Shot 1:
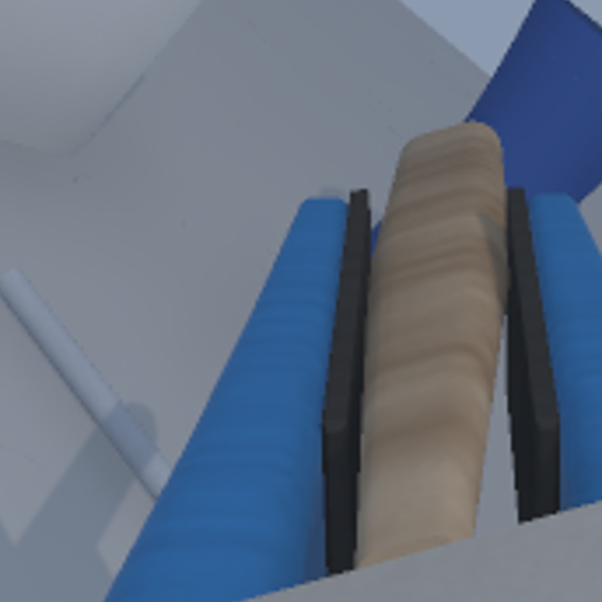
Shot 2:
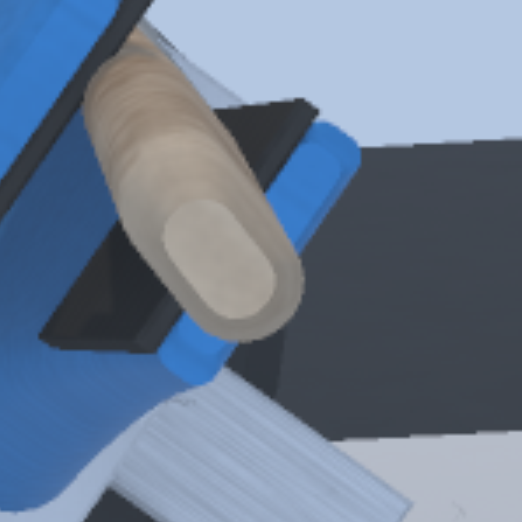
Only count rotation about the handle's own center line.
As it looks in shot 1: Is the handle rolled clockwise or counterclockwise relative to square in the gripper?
counterclockwise
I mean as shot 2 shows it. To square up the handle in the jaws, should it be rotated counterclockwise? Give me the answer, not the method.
yes
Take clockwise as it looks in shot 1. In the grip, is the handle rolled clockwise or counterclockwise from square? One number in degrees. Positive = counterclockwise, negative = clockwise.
15
